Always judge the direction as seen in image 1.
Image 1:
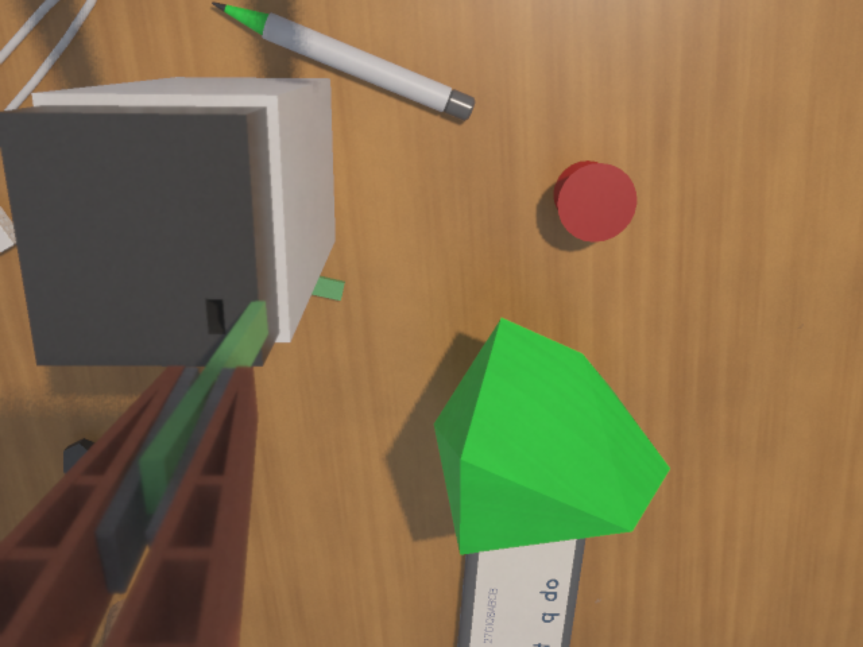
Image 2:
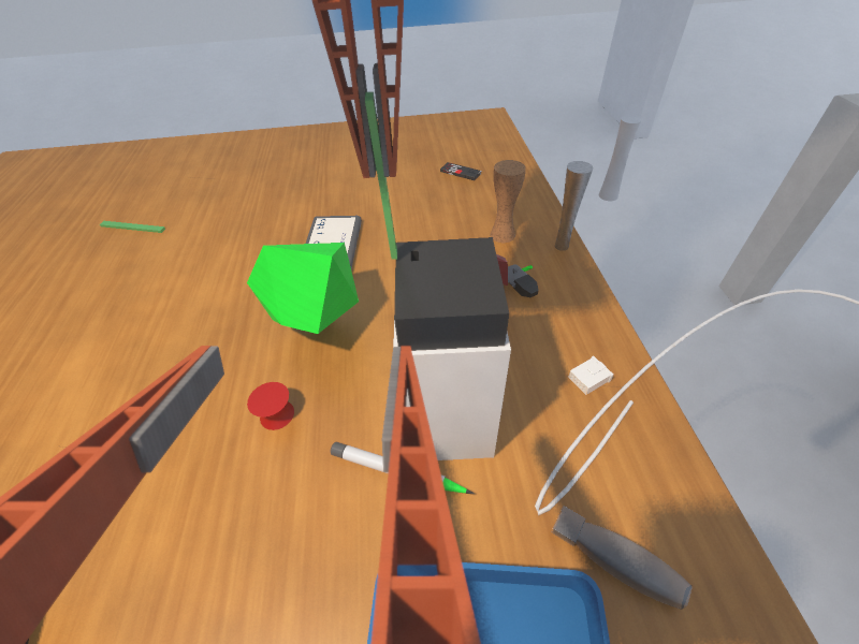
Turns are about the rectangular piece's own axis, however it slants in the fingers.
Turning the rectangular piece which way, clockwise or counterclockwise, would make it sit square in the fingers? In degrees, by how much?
2° clockwise
